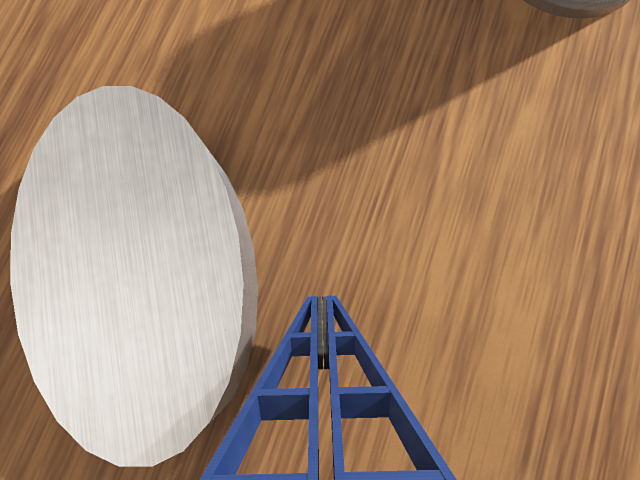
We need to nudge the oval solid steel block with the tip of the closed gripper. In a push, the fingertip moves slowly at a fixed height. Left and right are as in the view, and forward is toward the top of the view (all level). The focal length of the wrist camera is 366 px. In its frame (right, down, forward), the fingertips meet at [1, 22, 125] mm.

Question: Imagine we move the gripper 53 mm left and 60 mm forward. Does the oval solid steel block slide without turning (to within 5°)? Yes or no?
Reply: No

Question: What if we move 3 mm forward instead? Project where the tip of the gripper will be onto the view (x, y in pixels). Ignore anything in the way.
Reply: [322, 294]

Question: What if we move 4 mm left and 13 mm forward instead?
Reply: [310, 264]
